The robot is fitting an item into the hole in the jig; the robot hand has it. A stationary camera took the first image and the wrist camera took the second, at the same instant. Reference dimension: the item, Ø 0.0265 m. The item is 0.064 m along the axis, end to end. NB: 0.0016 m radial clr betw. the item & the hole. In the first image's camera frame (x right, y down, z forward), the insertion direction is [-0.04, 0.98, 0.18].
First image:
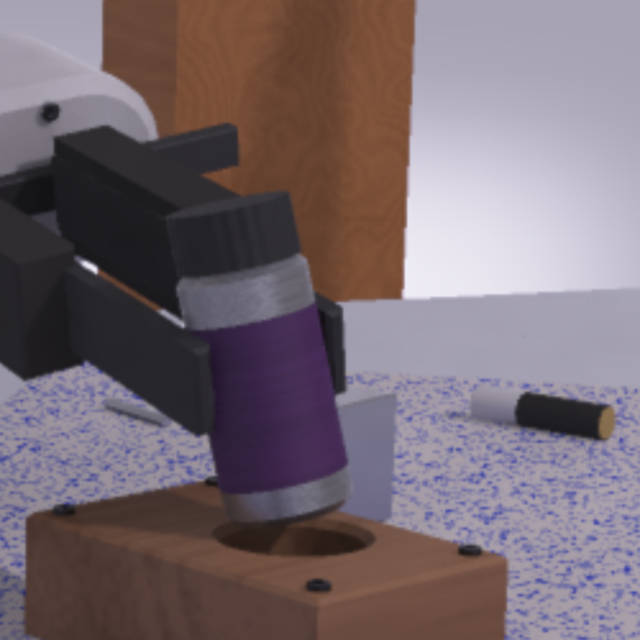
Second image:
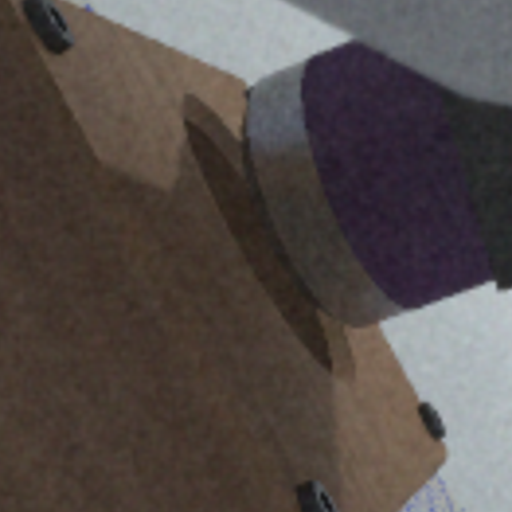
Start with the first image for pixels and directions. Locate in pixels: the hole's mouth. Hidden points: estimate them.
(293, 535)
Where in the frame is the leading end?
(291, 512)
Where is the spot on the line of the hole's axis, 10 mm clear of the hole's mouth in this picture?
(295, 487)
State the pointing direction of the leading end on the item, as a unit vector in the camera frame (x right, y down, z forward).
[0.19, 0.97, 0.16]
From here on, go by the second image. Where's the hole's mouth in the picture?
(272, 240)
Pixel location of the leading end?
(299, 209)
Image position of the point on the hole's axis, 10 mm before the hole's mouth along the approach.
(357, 192)
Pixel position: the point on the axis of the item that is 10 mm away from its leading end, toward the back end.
(389, 175)
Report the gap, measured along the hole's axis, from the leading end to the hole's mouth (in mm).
4.3
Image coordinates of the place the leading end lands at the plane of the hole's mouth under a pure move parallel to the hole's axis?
(262, 230)
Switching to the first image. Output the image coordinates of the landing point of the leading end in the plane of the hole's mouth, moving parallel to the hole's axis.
(290, 533)
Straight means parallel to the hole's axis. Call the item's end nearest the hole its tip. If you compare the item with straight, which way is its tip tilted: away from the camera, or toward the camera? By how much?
Toward the camera, 1.5 degrees
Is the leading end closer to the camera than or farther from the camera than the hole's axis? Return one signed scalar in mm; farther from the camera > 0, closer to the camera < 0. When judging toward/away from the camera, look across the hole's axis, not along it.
2.2
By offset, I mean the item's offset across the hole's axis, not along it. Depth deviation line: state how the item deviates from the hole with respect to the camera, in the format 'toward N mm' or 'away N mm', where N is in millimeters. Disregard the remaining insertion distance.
away 2.2 mm
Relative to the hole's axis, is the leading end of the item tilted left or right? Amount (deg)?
13.4 deg right
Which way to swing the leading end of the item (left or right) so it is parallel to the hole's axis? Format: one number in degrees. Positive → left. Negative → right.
13.4
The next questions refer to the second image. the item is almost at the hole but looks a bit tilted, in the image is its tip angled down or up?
its tip is angled up.
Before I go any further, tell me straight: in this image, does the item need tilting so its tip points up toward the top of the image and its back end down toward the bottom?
No
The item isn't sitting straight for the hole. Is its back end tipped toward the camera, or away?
Toward
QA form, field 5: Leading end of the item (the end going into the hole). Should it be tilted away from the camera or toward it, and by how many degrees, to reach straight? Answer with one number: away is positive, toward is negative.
-11.5°
